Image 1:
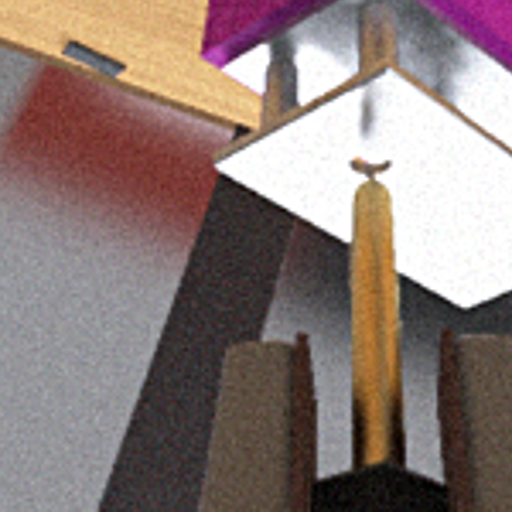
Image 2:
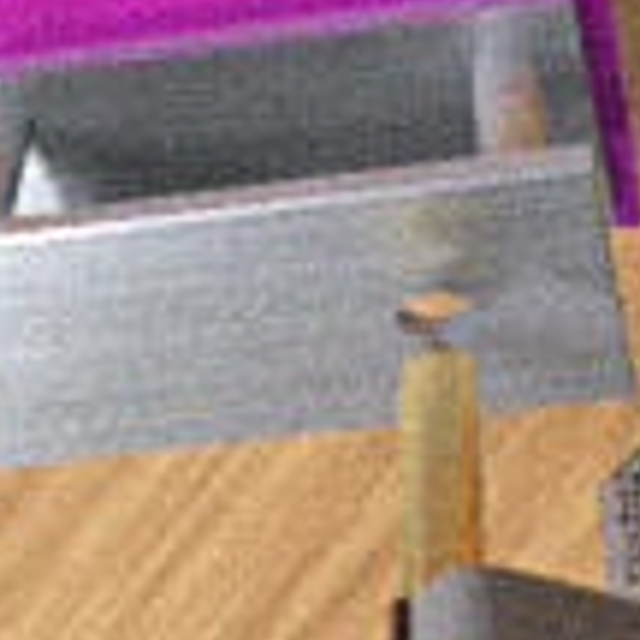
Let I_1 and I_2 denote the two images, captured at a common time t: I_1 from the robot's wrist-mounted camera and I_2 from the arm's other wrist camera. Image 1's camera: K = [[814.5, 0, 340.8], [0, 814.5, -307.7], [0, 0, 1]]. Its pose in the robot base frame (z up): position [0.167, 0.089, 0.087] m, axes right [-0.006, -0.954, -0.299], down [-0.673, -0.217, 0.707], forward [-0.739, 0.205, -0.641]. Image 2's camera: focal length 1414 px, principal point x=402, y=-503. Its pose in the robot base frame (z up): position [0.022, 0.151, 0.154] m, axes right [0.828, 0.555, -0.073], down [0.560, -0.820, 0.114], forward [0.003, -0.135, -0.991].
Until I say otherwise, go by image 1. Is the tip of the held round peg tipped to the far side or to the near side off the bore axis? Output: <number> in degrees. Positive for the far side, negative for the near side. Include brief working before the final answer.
If it were straight, the held round peg would be seen about 62° from end-on
It's seen about 63° from end-on
Its rear end leans 63 - 62 = 1° to the far side, so its tip points to the near side
Answer: -1
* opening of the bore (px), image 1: x=370, y=164
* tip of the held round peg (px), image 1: x=371, y=180
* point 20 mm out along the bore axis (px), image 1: x=378, y=367
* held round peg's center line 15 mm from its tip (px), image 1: x=375, y=332
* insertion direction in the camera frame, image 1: [-0.01, -0.51, 0.86]
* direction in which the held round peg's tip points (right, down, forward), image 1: [0.01, -0.53, 0.85]
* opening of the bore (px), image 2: x=437, y=317
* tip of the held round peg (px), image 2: x=438, y=348
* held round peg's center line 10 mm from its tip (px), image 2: x=442, y=513
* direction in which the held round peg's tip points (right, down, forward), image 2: [0.00, -0.49, 0.87]
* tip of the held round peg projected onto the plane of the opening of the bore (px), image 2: x=438, y=318
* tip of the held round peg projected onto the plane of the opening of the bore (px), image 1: x=371, y=163
